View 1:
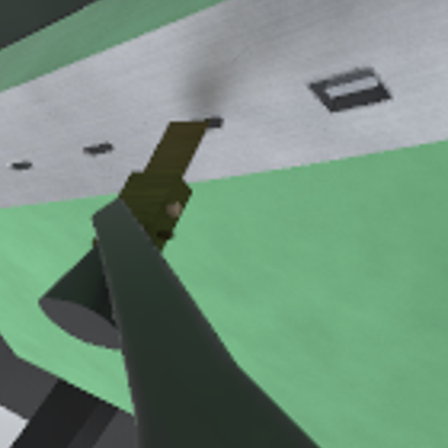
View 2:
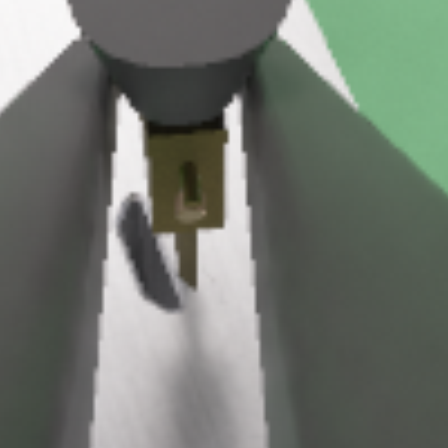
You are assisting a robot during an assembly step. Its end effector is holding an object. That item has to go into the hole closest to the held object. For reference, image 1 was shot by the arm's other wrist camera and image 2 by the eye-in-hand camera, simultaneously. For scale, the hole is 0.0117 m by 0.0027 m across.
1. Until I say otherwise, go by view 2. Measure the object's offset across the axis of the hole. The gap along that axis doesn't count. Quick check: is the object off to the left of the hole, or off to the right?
It's off to the right.
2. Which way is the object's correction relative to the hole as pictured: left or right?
Left
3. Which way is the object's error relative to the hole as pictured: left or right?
Right
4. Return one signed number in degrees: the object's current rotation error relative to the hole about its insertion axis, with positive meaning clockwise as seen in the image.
13
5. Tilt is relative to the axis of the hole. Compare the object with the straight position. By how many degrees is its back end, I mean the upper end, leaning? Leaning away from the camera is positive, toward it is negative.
-4°
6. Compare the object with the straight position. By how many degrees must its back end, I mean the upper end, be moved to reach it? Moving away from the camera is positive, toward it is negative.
+4°
